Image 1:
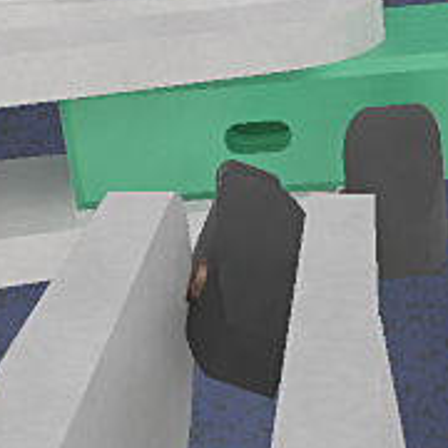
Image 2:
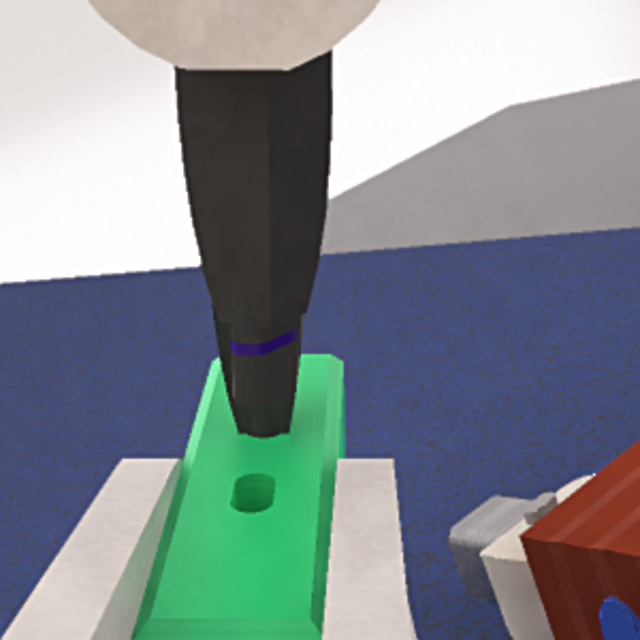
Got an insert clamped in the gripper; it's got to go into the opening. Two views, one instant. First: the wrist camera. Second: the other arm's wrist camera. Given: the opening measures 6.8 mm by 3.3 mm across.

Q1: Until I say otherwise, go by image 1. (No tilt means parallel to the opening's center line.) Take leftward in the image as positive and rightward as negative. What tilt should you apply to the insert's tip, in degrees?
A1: -4.6°
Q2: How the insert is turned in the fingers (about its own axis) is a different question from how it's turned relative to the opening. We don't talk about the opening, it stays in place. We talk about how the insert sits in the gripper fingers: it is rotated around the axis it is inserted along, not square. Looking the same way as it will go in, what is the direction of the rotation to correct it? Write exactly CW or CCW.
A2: CCW
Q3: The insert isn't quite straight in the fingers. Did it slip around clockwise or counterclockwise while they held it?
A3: It slipped around clockwise, 22.5 degrees.
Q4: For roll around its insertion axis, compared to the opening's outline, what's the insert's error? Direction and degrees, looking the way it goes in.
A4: Clockwise 28.3°
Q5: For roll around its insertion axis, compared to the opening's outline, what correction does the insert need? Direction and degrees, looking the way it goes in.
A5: Counterclockwise 28.3°
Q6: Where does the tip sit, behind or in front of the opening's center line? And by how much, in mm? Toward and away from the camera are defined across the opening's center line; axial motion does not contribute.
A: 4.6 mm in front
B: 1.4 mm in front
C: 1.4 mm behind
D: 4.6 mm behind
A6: C
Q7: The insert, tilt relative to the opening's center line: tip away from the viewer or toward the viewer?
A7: Away
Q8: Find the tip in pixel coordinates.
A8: (248, 179)
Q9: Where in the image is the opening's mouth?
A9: (257, 137)
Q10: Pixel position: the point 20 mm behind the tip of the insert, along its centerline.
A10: (249, 259)
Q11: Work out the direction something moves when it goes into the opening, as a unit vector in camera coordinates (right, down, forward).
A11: [0.00, -0.36, 0.93]
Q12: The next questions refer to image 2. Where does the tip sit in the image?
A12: (265, 394)
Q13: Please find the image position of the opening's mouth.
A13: (253, 492)
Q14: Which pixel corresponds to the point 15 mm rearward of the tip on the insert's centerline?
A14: (259, 195)
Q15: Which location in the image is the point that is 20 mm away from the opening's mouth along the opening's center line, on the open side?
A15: (241, 248)
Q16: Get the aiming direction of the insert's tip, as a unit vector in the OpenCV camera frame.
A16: [0.00, 0.92, 0.39]
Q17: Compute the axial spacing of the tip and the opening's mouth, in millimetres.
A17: 8.7
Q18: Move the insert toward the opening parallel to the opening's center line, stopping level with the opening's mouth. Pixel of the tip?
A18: (269, 494)
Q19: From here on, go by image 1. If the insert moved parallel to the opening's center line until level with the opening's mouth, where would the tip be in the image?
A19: (255, 150)
